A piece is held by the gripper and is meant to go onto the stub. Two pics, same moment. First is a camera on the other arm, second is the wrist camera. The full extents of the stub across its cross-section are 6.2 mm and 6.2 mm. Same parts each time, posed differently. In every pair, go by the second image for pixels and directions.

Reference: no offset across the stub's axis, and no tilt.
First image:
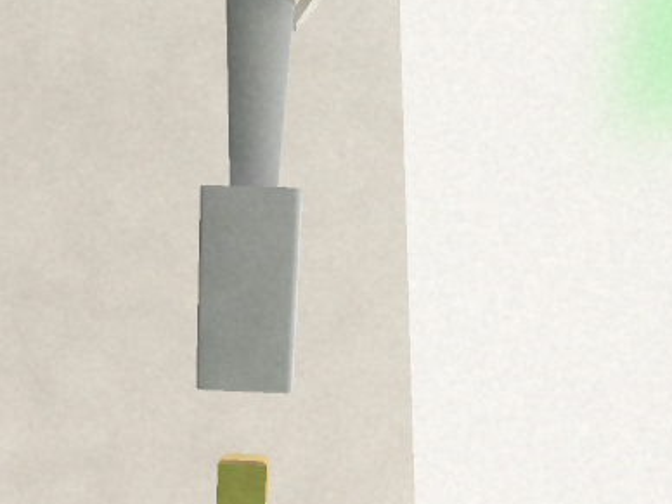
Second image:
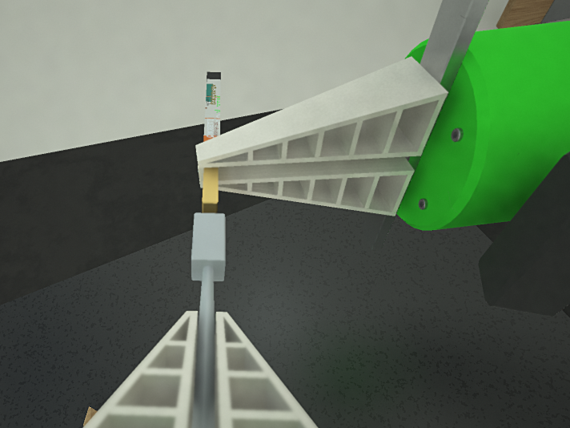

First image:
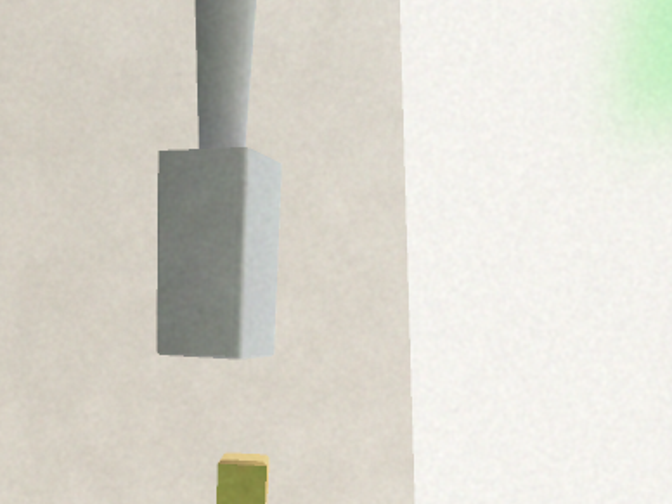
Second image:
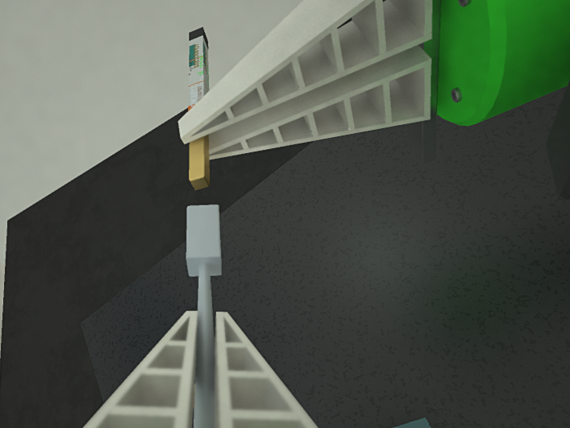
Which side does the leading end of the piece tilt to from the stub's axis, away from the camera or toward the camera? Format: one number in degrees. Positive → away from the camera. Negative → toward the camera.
0
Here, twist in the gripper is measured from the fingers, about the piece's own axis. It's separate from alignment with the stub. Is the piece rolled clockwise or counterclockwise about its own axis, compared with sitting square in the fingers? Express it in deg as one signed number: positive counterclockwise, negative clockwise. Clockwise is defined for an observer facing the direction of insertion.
3
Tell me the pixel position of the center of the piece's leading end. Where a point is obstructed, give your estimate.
(203, 215)
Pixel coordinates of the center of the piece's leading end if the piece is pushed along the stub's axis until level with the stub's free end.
(203, 190)
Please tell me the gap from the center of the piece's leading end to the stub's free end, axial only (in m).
0.0126
